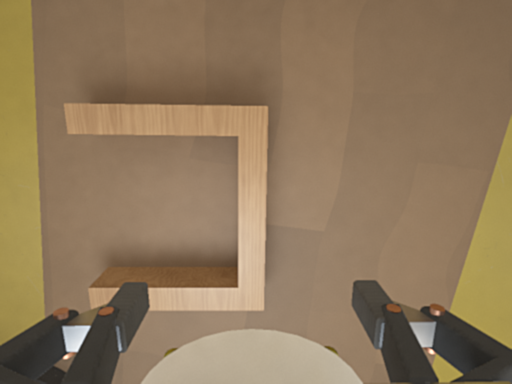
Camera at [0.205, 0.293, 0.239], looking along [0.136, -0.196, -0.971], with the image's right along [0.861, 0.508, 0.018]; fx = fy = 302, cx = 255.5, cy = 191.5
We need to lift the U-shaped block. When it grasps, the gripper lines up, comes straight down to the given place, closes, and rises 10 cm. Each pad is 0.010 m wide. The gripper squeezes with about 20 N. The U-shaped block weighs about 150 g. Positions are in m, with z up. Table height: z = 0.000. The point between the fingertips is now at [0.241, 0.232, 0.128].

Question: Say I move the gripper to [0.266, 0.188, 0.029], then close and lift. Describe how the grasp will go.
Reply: A finger hits the U-shaped block on the way in.
